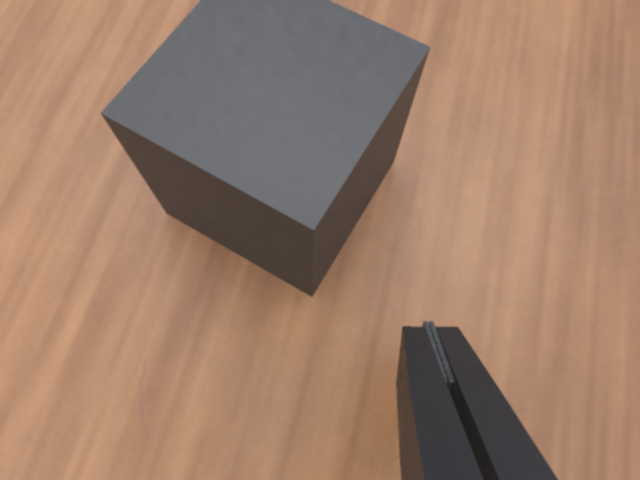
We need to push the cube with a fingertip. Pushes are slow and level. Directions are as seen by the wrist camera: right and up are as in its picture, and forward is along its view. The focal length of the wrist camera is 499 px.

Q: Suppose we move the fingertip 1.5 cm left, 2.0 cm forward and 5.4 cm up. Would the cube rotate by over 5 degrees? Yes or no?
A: Yes

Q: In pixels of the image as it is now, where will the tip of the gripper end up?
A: (342, 96)

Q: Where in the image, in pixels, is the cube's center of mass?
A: (278, 142)
